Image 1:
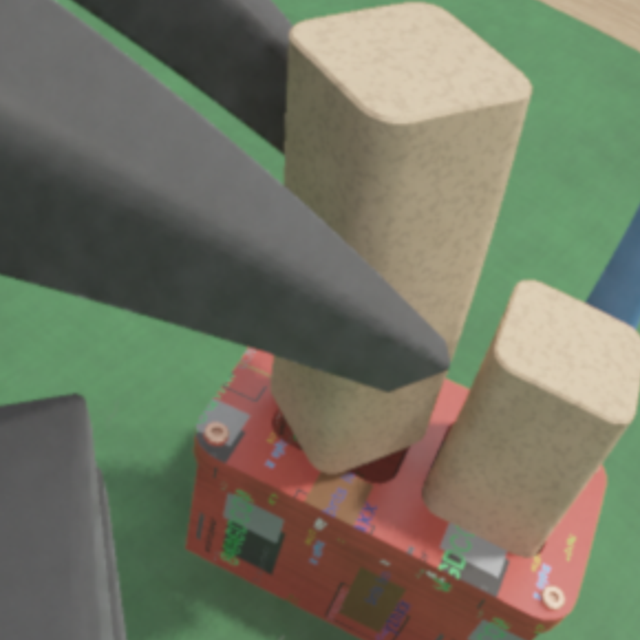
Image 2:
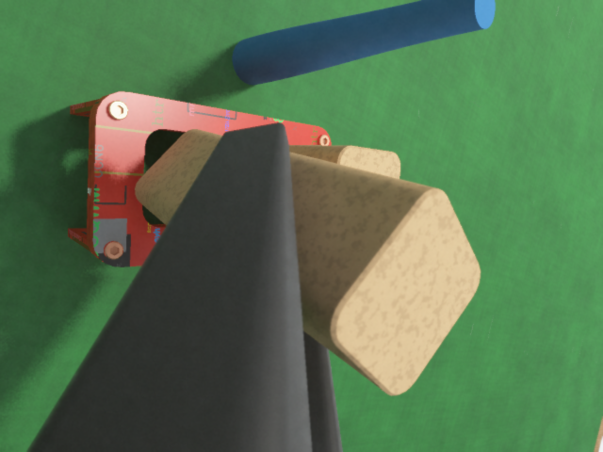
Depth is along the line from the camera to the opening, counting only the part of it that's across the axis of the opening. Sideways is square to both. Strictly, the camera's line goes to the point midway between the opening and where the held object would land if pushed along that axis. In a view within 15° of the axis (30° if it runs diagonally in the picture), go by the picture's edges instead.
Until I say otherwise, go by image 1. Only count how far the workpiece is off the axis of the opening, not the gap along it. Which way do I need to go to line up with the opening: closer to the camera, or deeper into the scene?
Deeper into the scene.
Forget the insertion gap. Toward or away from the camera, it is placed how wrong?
Too much toward the camera
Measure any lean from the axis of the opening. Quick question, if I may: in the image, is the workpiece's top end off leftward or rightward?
It is off 3.6° leftward.
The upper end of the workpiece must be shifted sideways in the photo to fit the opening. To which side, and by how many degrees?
Right, 3.6°
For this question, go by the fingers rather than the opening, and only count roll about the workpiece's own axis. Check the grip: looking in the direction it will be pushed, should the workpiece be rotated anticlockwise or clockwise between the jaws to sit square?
It should be rotated clockwise between the jaws.
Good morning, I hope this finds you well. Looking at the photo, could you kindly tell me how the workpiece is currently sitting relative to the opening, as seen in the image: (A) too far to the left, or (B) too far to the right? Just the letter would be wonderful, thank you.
A
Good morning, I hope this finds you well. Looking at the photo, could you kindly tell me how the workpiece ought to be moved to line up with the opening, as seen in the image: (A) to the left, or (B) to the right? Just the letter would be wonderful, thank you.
B
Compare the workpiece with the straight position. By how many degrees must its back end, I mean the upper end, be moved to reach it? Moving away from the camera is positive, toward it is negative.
+6.7°
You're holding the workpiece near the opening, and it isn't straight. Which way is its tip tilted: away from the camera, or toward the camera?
away
